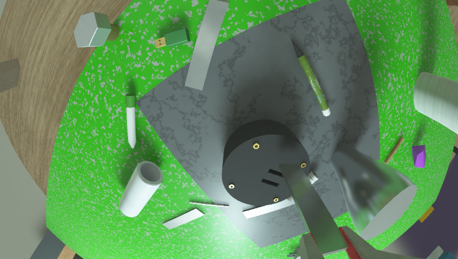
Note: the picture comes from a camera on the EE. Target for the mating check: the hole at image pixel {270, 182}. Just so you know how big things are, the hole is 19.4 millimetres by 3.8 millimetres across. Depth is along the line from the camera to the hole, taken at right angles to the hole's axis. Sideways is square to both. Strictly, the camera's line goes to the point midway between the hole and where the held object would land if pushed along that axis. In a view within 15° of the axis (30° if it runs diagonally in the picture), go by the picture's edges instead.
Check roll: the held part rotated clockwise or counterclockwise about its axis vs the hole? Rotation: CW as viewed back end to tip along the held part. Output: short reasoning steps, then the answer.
Across its tip, its midline runs from (278, 164) to (297, 165)
Matched to the hole, that would run from (280, 161) to (296, 168)
So it's rolled about 21° counterclockwise
=> Counterclockwise

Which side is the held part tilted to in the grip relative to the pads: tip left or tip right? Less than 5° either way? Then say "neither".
neither

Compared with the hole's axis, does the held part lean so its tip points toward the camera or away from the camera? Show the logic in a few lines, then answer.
If it were straight, the held part would be seen about 40° from end-on
It's seen about 35° from end-on
Its back end leans 40 - 35 = 5° toward the camera, so its tip points away from the camera
=> Away

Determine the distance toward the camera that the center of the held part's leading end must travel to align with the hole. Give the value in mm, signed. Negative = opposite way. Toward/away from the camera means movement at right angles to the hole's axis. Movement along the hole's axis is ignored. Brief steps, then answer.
Tip at (288, 165), hole at (270, 182)
Gap along the axis ≈ 8.9 mm
Pushed straight in, it lands at (285, 159)
Its miss has a component of 16.1 px toward the camera
Scale that way ≈ 0.76 px/mm
Offset = 16.1 / 0.76 = 21.2 mm
=> -21.2

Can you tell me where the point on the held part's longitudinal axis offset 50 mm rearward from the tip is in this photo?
(308, 201)

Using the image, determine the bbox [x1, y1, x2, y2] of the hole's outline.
[261, 178, 279, 186]

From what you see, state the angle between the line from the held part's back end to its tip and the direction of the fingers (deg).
3°

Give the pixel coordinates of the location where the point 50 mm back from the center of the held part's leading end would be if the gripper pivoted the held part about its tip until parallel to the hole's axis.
(307, 206)
